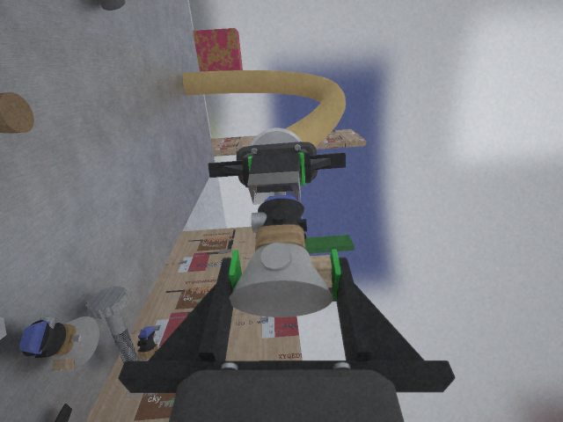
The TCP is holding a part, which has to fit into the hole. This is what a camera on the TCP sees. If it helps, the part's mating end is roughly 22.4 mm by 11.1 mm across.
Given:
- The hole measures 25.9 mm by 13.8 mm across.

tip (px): (281, 200)
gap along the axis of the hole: 6 mm
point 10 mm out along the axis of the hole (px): (273, 207)
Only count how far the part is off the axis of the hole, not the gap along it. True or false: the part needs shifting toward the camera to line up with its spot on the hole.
False
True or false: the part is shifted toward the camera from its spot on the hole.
True
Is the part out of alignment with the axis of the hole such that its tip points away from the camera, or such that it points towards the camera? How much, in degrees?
away, 2°
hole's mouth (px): (274, 194)
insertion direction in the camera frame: [0.04, -0.77, 0.64]
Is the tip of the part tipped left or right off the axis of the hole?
left
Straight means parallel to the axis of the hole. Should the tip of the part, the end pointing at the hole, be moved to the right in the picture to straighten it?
Yes
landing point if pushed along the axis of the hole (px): (281, 192)
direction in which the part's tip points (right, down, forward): [0.00, -0.75, 0.66]
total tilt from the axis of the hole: 3°
